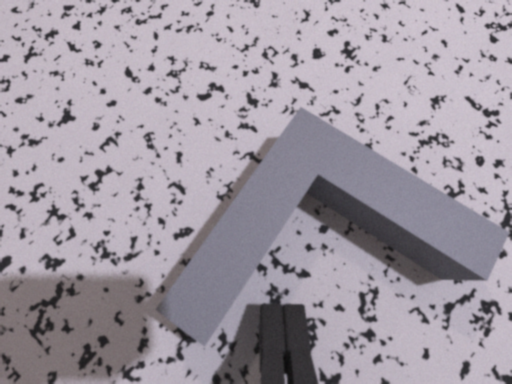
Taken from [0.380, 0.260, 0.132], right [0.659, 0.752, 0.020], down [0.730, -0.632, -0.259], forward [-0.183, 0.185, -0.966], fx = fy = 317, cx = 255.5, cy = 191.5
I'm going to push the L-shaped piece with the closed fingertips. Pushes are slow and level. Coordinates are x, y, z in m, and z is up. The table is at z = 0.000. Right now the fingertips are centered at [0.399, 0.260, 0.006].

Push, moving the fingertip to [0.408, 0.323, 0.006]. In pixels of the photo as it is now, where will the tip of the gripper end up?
[412, 222]

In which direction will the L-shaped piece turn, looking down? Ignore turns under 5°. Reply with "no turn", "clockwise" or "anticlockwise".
anticlockwise
